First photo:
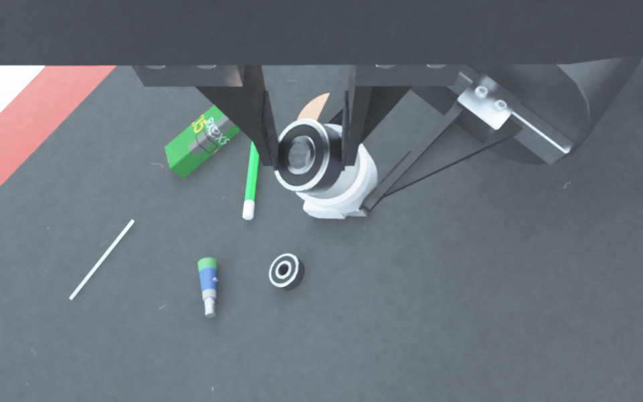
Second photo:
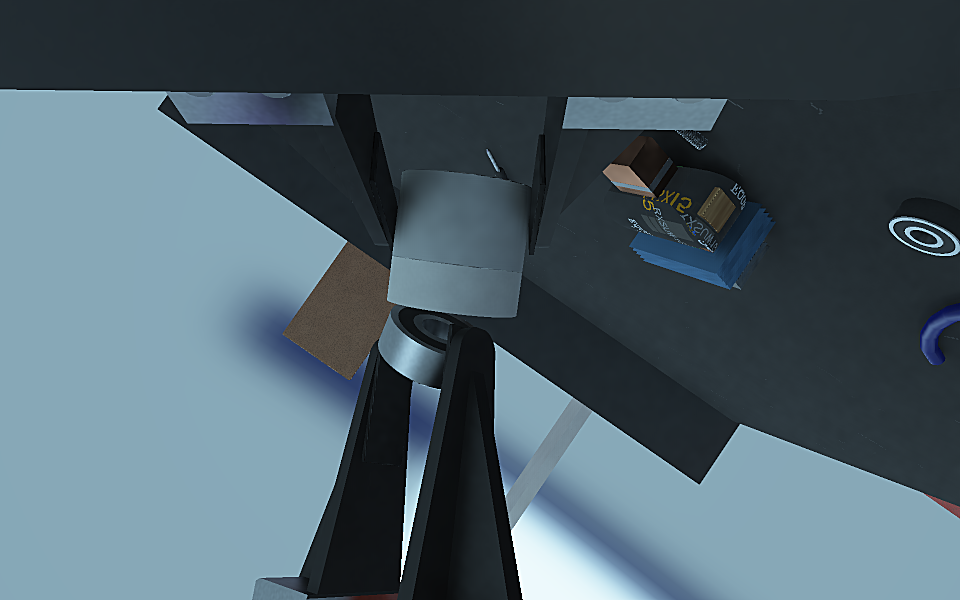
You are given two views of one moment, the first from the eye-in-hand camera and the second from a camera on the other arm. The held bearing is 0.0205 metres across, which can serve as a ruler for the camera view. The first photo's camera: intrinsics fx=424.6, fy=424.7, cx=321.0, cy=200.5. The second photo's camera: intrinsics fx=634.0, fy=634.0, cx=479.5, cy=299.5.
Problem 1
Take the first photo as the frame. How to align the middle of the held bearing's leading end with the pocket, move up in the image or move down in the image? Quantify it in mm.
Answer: 0 mm

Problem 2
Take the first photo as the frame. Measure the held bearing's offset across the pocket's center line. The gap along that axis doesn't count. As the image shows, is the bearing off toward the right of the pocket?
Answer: No

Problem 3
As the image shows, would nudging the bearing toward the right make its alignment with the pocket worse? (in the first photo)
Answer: No

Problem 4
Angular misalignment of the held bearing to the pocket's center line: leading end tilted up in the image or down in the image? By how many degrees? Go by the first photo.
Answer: 1° up

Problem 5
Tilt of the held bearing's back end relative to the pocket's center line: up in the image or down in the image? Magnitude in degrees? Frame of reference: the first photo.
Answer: 1° down

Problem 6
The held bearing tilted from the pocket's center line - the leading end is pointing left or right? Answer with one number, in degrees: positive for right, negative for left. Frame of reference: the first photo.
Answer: 22
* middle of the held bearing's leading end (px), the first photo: [315, 159]
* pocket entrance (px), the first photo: [325, 164]
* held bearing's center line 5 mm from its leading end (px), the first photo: [304, 156]
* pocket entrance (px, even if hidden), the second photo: [452, 307]
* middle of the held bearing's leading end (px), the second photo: [441, 329]
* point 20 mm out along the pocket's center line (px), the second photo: [439, 409]
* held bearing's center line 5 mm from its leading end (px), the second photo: [431, 351]
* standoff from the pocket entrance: 5 mm
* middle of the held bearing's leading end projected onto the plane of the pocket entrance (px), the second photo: [443, 305]
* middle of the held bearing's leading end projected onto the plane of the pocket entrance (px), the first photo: [319, 163]
